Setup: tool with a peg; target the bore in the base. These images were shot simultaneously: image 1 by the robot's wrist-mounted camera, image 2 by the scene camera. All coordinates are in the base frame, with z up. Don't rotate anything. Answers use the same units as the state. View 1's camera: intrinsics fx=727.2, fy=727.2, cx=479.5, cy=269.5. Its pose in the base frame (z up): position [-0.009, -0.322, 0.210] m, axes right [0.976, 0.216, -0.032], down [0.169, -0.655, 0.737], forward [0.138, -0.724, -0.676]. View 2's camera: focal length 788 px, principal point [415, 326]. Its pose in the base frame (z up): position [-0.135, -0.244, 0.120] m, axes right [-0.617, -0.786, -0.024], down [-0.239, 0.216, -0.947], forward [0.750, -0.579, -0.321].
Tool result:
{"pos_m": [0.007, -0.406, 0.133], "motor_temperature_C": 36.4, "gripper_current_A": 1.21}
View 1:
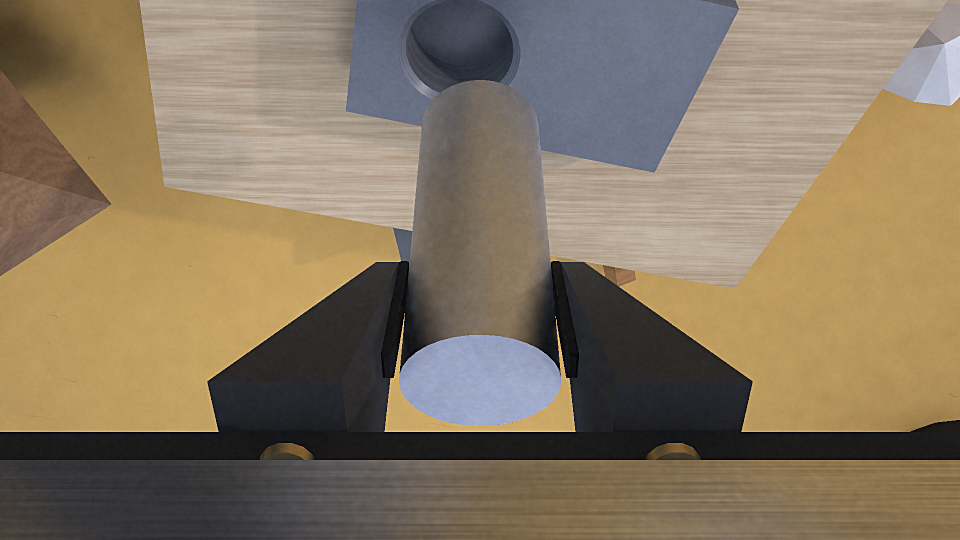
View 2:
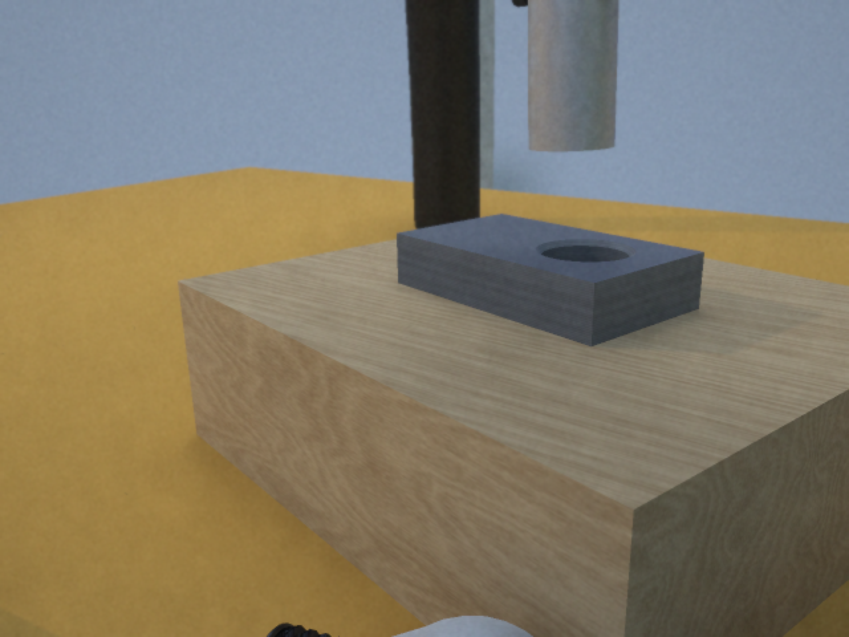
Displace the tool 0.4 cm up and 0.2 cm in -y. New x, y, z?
[0.007, -0.408, 0.137]
